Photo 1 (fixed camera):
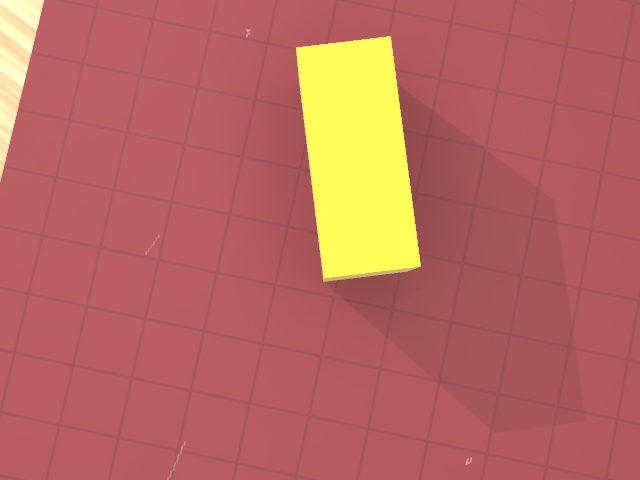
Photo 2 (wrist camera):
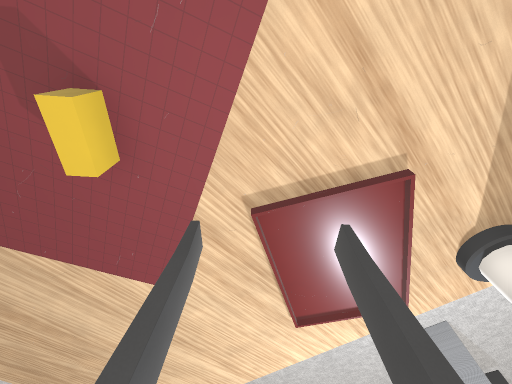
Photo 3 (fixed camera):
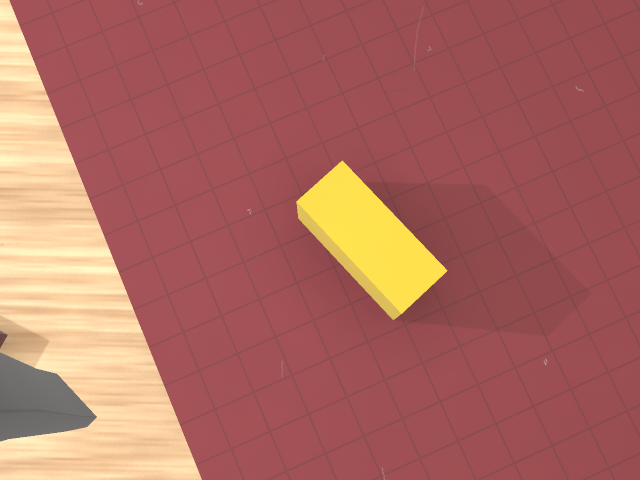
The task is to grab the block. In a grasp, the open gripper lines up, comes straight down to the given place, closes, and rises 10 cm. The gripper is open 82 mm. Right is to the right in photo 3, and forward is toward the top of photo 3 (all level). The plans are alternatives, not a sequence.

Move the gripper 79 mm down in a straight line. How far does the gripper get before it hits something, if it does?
All the way

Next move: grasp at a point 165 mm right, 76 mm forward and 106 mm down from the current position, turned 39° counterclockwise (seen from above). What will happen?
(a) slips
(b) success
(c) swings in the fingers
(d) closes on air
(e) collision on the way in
a

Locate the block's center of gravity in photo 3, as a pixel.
(368, 243)

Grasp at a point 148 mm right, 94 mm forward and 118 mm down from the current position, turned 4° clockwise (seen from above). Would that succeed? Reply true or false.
true

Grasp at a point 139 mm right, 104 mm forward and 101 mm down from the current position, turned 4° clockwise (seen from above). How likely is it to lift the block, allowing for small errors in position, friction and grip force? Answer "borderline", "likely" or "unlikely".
likely
